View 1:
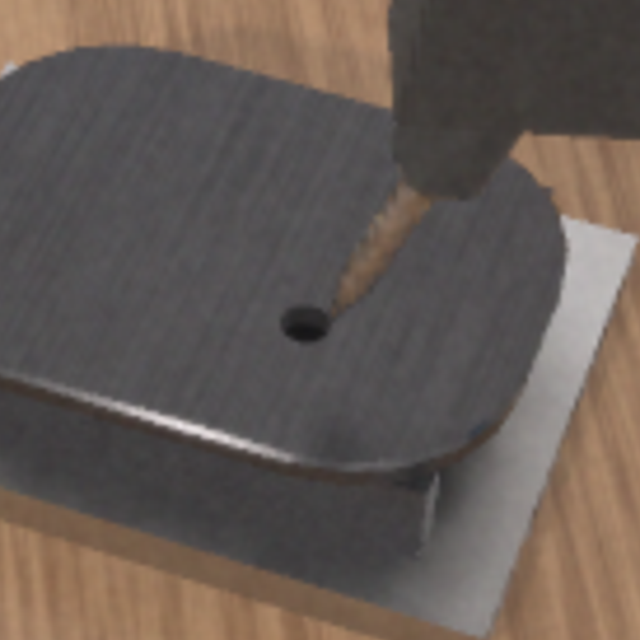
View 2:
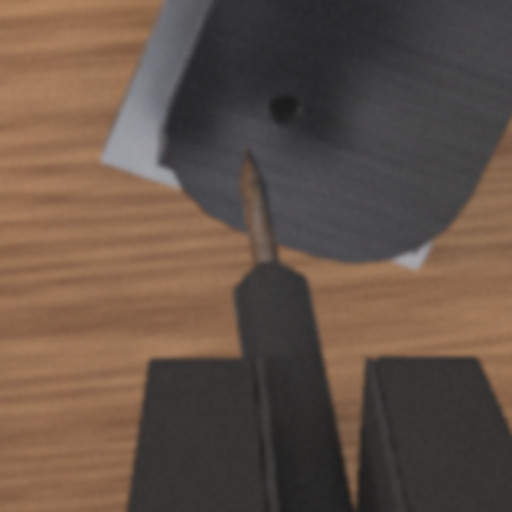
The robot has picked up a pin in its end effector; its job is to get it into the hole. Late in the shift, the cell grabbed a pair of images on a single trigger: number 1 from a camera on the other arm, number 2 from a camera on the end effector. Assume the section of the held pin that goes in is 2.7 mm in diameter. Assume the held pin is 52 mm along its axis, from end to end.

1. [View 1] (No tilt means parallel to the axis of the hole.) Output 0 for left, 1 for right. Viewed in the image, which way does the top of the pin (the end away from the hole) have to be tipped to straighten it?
0
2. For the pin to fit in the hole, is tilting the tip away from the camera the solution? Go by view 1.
Yes
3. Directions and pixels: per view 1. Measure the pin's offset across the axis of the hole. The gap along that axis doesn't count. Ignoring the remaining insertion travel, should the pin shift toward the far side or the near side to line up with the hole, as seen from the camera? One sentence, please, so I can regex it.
It should shift toward the far side.
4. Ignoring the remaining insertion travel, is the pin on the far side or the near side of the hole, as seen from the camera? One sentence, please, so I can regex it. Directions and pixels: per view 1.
It is on the near side.
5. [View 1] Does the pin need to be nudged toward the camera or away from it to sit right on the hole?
Away from it
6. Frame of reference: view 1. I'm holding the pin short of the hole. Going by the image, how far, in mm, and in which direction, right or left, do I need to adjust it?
1.7 mm, left
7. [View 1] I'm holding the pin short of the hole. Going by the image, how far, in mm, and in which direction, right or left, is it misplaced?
1.7 mm, right
